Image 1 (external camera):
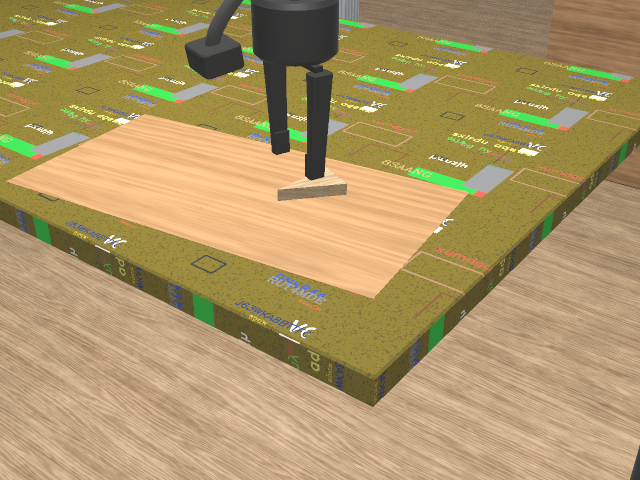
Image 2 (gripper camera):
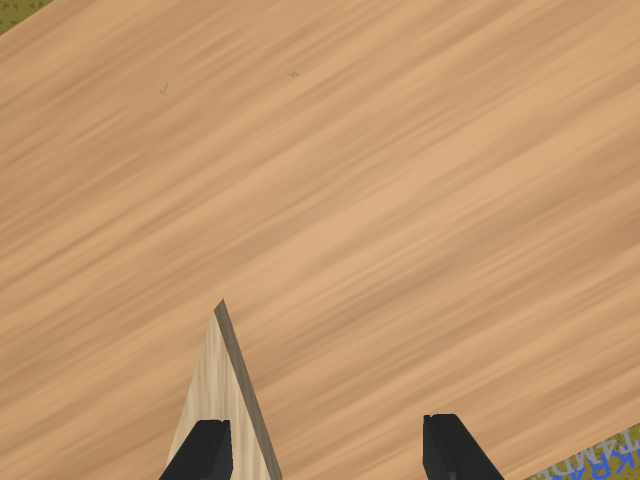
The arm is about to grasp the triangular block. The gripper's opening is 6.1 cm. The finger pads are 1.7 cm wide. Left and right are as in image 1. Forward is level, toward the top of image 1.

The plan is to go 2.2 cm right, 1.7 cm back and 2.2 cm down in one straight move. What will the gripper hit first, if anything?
The triangular block
